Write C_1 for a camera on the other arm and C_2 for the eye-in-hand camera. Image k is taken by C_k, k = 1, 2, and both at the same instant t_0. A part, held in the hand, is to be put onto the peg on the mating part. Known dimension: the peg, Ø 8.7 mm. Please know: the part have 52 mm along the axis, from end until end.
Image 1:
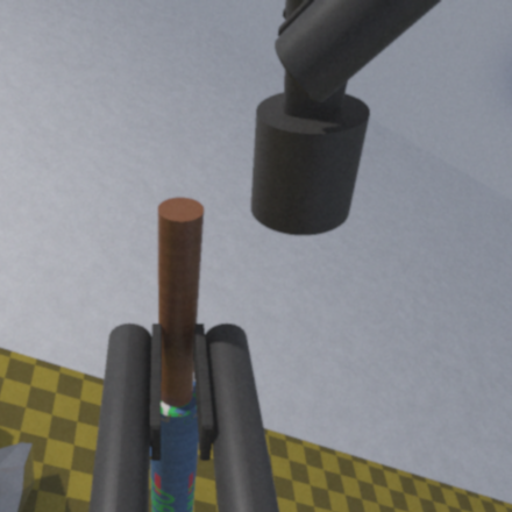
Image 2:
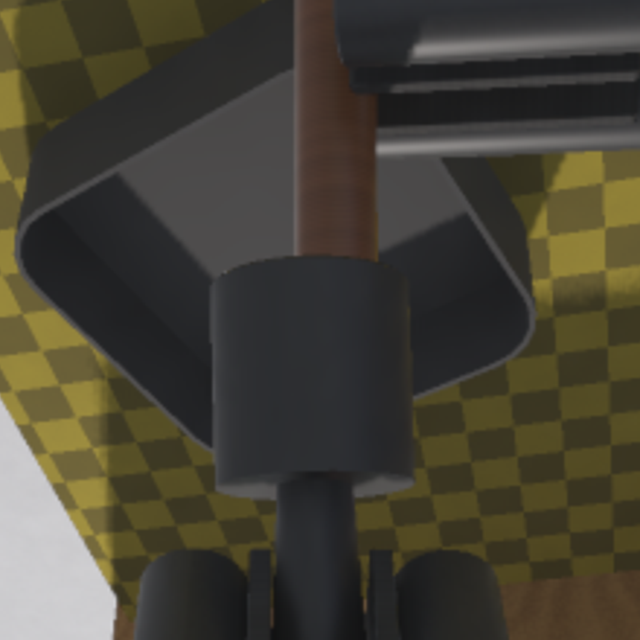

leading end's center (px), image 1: [299, 209]
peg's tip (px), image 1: [180, 208]
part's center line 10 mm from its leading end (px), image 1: [305, 157]
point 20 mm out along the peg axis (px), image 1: [184, 97]
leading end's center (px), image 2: [309, 285]
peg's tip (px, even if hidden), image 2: [337, 351]
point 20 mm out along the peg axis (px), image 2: [338, 539]
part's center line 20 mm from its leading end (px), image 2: [315, 509]
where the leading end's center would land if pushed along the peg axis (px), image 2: [309, 277]
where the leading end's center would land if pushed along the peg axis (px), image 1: [298, 212]

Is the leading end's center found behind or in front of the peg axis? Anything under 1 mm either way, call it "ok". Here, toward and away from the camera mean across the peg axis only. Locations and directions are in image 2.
in front

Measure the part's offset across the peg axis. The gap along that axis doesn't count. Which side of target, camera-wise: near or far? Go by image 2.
Near.

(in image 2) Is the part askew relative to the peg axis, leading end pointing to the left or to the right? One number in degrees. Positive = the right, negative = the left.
-1

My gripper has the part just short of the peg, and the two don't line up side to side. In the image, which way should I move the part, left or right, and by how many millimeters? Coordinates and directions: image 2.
Right, 2.7 mm

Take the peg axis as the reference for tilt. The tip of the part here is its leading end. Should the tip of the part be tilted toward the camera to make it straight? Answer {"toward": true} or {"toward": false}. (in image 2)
{"toward": false}

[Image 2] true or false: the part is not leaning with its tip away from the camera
true
